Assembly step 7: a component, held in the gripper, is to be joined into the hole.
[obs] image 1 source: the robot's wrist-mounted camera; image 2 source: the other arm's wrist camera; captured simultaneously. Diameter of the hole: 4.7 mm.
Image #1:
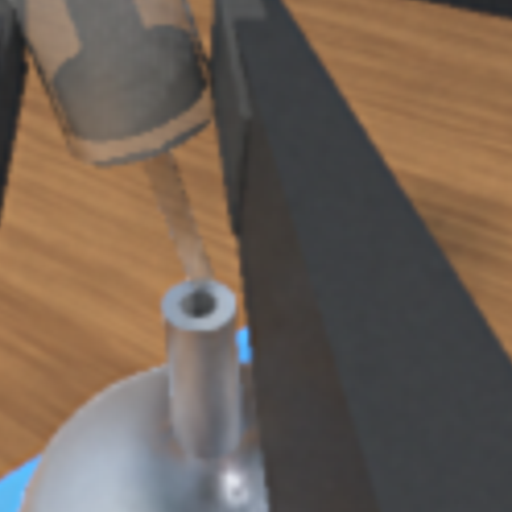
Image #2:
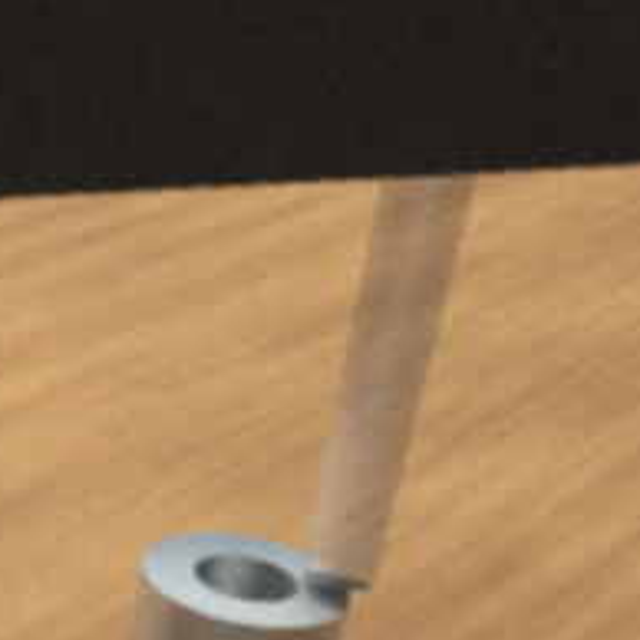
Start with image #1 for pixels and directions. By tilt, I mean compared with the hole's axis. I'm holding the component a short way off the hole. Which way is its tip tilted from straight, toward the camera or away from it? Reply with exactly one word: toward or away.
toward
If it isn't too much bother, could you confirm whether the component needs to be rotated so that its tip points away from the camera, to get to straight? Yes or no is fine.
Yes
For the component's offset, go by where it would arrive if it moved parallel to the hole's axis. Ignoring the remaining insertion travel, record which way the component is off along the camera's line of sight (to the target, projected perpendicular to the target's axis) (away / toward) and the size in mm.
Away, 4 mm
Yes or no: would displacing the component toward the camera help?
Yes
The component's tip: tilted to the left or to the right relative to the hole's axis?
Right
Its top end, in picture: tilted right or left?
left
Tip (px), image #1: (202, 279)
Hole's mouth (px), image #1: (198, 304)
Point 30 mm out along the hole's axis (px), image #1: (183, 96)
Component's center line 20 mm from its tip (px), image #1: (153, 147)
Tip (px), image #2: (336, 581)
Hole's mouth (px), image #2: (246, 578)
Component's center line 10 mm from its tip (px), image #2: (387, 361)
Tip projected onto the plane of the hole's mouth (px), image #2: (334, 592)
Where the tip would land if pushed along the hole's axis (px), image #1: (202, 283)
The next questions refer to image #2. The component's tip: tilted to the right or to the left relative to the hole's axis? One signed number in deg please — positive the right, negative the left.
-1
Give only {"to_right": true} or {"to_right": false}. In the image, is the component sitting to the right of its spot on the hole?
{"to_right": true}
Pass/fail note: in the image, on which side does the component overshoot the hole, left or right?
Right
